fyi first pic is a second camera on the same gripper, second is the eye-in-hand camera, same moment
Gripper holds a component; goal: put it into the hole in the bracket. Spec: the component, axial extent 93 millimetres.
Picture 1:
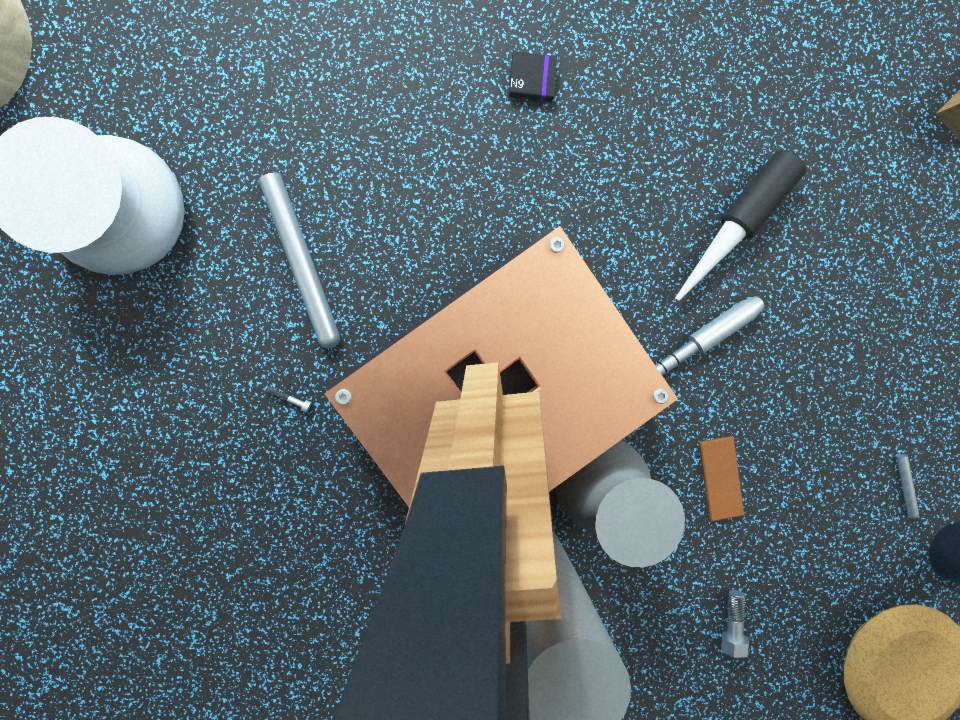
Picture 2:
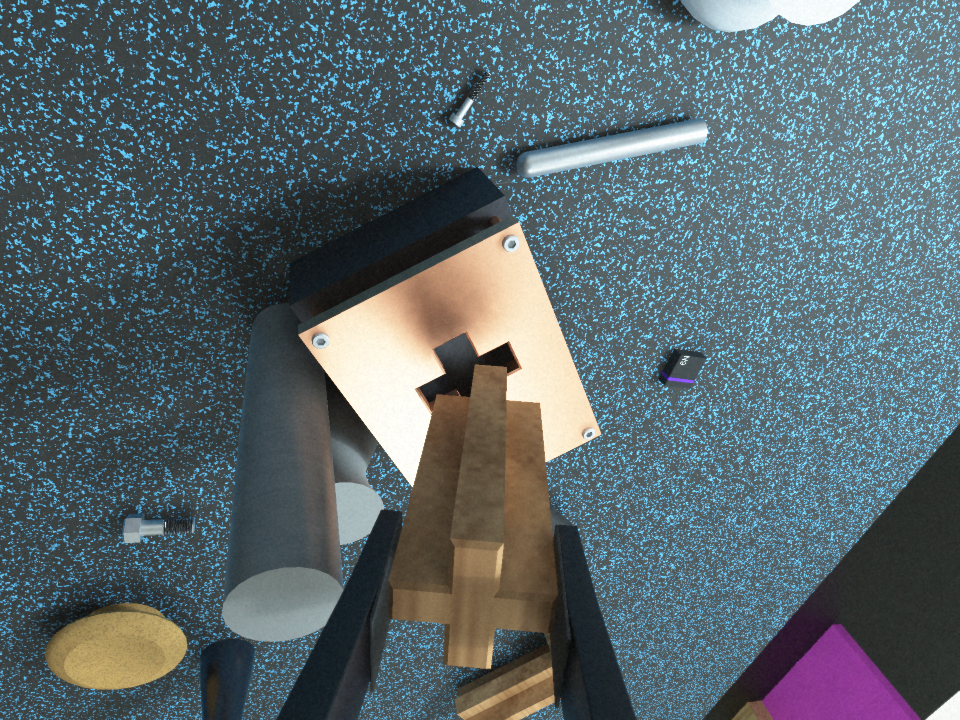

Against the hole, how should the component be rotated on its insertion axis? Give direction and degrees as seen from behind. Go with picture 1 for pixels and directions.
Anticlockwise 27°
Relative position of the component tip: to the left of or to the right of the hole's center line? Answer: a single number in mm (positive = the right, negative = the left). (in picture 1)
-2
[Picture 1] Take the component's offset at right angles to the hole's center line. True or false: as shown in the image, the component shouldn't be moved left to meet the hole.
True
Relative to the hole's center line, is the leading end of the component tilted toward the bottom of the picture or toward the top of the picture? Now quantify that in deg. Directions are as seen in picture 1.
Up, 20 deg
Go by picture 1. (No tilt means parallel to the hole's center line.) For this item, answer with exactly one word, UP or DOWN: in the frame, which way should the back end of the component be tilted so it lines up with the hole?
UP
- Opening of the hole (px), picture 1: (489, 401)
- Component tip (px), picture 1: (489, 409)
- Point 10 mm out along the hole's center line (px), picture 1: (490, 405)
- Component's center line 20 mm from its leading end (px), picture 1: (487, 437)
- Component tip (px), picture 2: (487, 410)
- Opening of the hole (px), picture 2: (469, 378)
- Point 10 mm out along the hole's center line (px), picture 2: (475, 393)
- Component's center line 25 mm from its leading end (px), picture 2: (484, 447)
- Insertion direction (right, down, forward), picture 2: [-0.26, -0.54, 0.80]
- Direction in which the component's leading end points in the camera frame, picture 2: [0.05, -0.39, 0.92]
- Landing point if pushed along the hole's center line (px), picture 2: (471, 375)
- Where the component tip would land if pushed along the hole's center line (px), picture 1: (484, 400)
